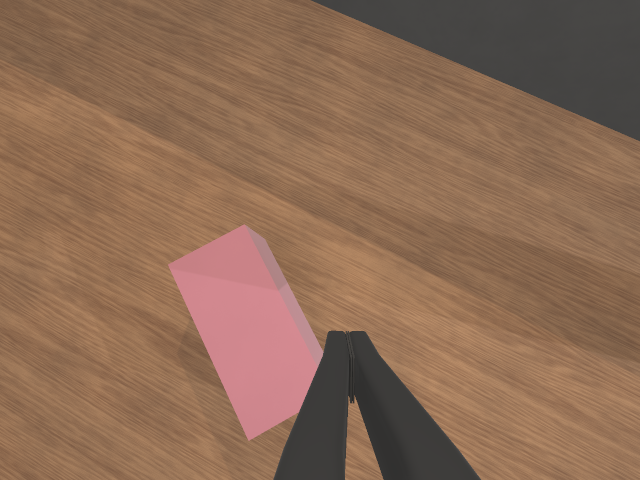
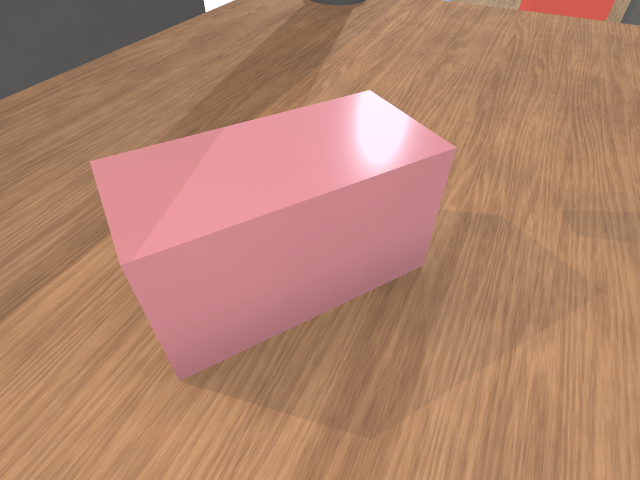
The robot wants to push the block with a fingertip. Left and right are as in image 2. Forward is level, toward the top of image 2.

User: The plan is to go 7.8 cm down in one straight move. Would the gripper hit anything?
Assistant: No
